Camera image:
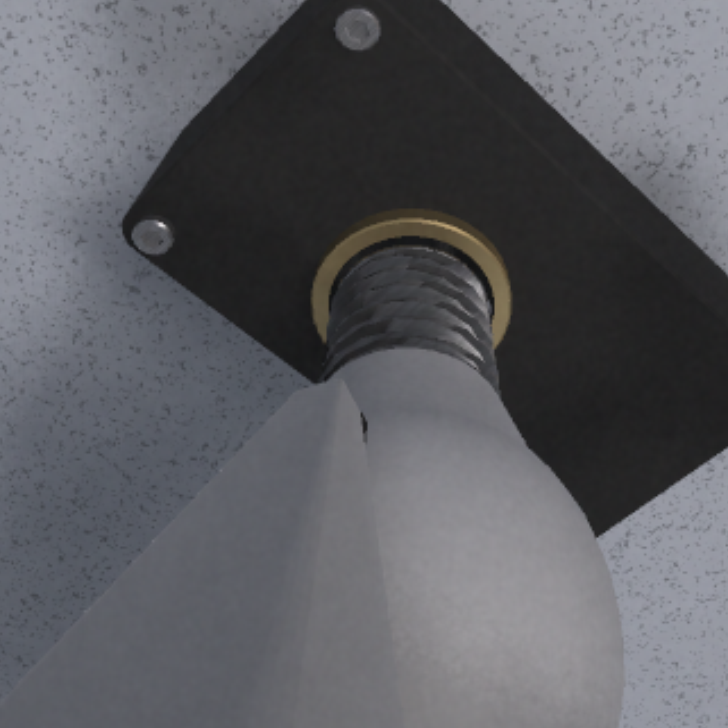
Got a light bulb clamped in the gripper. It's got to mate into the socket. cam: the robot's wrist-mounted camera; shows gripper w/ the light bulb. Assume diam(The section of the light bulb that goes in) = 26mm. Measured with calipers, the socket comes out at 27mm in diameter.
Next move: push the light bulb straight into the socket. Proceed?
Yes. It's lined up and straight, so guide it straight in.
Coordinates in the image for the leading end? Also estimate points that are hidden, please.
[411, 308]
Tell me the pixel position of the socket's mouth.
[411, 307]
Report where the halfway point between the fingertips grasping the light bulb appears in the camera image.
[425, 575]
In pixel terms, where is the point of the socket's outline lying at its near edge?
[413, 236]
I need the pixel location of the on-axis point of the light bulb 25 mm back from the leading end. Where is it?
[407, 422]
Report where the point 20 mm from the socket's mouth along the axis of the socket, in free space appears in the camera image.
[409, 395]
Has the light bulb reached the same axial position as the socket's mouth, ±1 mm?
yes
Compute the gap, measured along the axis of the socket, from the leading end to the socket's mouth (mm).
0
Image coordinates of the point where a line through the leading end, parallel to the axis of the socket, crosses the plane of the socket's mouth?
[411, 308]
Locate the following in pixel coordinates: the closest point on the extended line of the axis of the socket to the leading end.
[411, 308]
